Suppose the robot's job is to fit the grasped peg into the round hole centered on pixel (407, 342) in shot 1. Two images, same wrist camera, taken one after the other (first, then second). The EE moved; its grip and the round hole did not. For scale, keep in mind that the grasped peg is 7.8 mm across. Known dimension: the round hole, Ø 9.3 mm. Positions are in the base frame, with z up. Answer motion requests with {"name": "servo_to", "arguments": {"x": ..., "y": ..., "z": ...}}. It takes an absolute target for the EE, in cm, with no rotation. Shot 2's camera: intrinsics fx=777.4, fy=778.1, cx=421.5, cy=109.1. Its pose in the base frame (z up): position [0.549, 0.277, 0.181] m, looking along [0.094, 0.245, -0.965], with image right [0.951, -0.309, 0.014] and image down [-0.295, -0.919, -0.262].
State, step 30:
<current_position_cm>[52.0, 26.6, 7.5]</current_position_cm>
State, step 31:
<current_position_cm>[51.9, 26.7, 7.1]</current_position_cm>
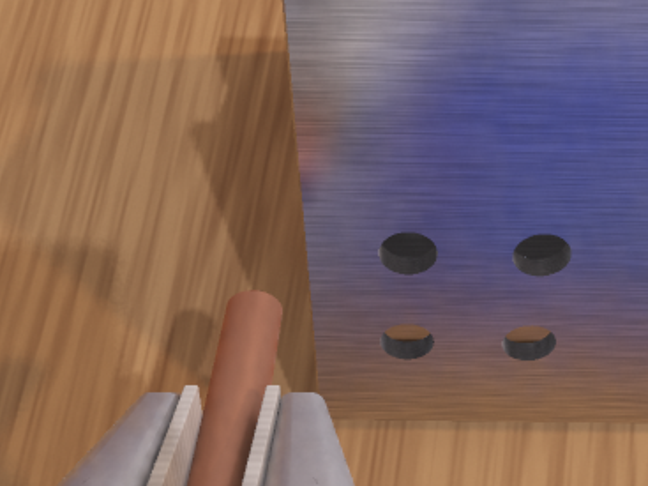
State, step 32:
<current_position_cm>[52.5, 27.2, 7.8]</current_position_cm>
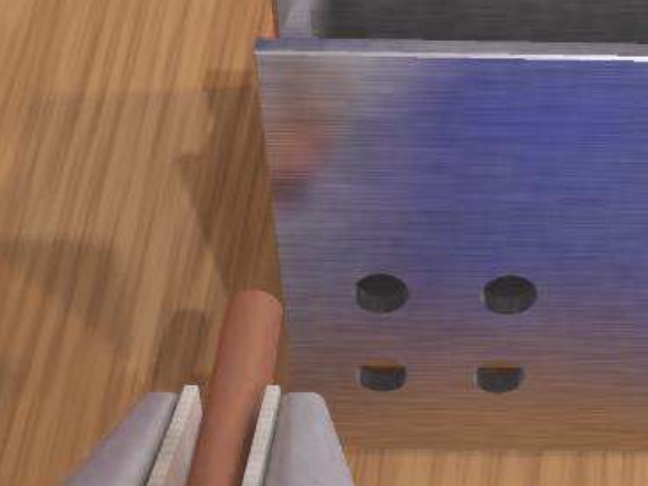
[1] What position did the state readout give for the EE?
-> [52.5, 27.2, 7.8]
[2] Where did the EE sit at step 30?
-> [52.0, 26.6, 7.5]
